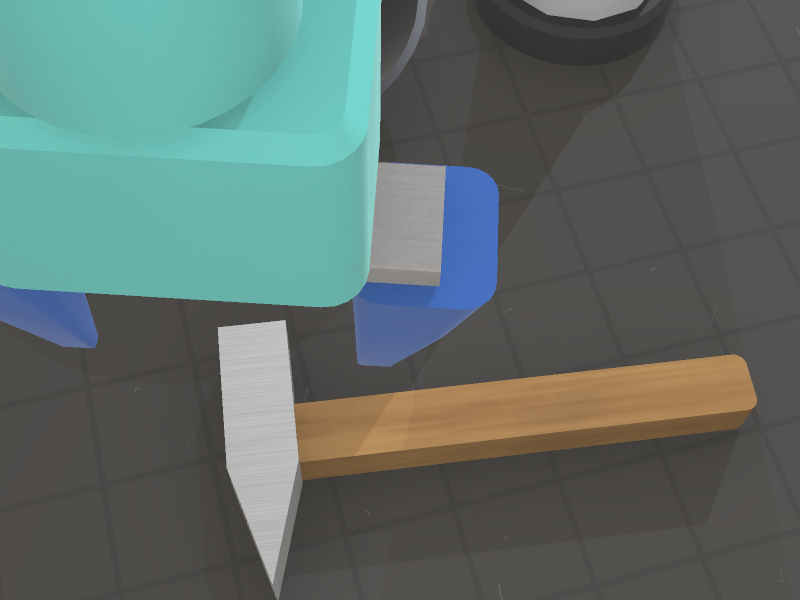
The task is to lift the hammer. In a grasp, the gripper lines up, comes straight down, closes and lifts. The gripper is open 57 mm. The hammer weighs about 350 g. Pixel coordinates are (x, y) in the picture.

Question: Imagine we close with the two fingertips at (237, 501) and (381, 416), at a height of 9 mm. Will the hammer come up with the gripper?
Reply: No
